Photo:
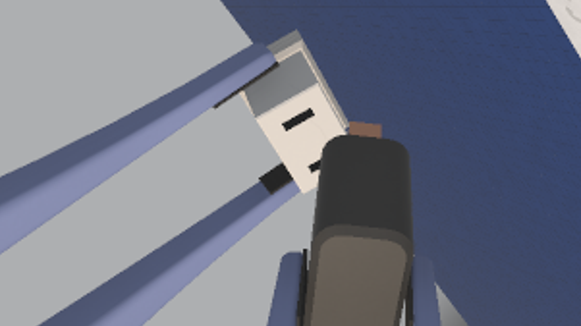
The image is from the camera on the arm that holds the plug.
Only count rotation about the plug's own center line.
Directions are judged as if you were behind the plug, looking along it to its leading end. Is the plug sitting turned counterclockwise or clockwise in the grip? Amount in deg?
clockwise, 5 degrees
